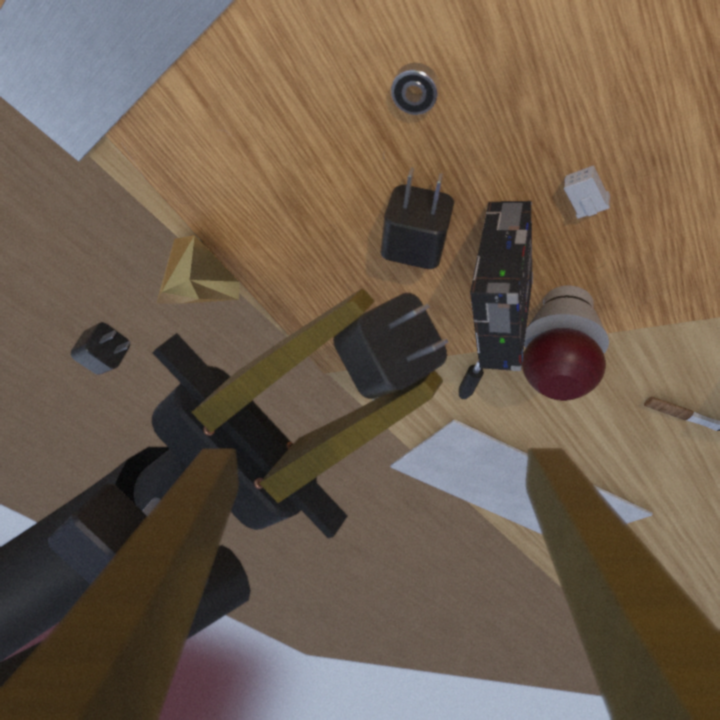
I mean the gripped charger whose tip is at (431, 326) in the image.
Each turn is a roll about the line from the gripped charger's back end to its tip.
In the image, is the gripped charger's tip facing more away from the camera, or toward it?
Toward
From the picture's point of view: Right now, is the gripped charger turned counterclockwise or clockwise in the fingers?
Clockwise
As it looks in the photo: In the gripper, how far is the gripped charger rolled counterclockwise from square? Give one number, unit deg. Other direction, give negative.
-15
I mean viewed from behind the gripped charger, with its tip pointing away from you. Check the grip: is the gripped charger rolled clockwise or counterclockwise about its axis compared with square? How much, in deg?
Counterclockwise, 15 degrees
